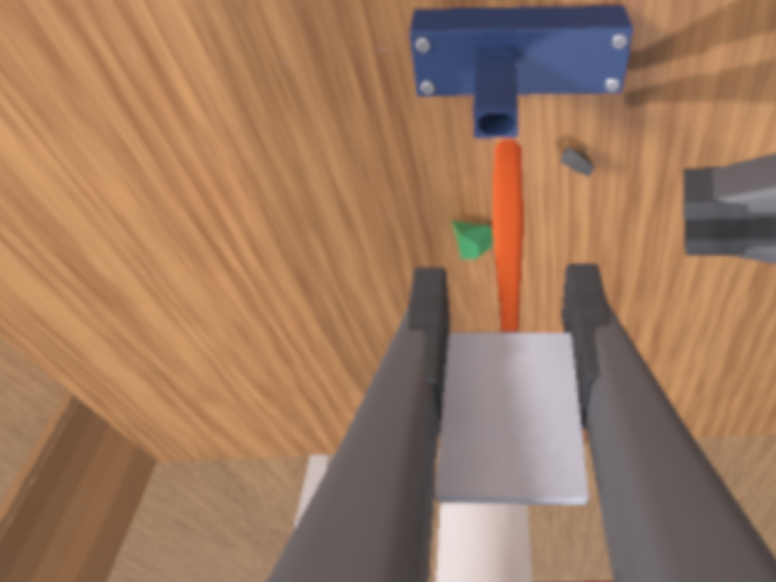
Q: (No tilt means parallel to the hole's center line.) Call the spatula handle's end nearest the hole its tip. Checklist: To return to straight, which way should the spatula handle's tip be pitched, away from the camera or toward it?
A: The tip should be pitched 2° toward the camera.
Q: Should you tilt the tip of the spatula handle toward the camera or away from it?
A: toward
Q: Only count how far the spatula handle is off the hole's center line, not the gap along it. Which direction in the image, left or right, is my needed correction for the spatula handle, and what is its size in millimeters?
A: Left, 4 mm
